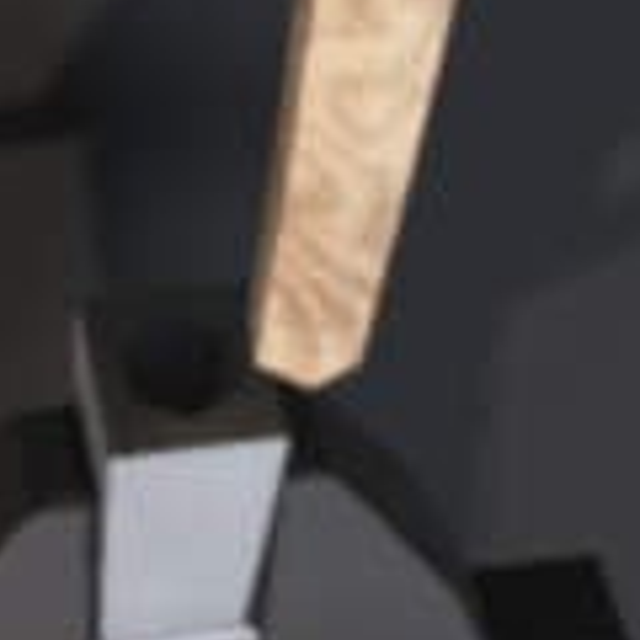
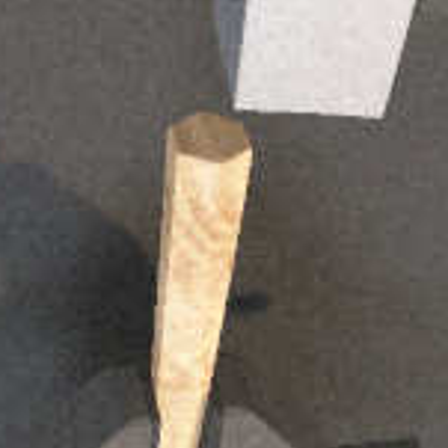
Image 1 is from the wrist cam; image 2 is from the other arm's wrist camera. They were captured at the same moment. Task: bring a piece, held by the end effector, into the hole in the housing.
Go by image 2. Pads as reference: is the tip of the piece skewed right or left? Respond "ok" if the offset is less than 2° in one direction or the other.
ok

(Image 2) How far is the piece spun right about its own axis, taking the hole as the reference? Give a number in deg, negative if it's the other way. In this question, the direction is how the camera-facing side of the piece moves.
7

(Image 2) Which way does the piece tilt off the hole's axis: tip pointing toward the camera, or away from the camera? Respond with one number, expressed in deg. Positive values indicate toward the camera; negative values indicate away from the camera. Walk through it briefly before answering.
Tip at x=210, y=136
50 mm back along its center line: x=180, y=379
If it were straight, that would be at x=181, y=383
The difference has a component of 4.5 px away from the camera
At about 5.39 px/mm, that's 4.5 / 5.39 = 0.8 mm
Its back end leans asin(0.8 / 50) = 1° that way, so its tip points toward the camera
Answer: 1

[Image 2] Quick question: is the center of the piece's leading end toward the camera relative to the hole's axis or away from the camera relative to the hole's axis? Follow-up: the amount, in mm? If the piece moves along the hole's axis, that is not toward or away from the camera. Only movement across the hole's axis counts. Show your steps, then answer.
Image 2: tip at x=210, y=136, hole at x=294, y=64
Image 1: tip at x=303, y=340, hole at x=179, y=366
Let g be the gap along the axis, d the offset away from image 2's camera, and s the offset to the right in image 2
s ≈ -7.7 mm
In image 2 it looks 9.7 mm out along the axis: 0.82 g - 0.57 d - 0.03 s = 9.7
In image 1 it looks 3.4 mm out along the axis: 0.56 g + 0.71 d - 0.42 s = 3.4
Solving: g = 7.6 mm, d = -5.7 mm
Answer: toward, 5.7 mm
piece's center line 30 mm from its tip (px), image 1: x=359, y=72
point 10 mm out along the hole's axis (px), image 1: x=187, y=296
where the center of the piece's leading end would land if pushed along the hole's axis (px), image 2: x=215, y=82
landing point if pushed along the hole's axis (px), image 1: x=291, y=391
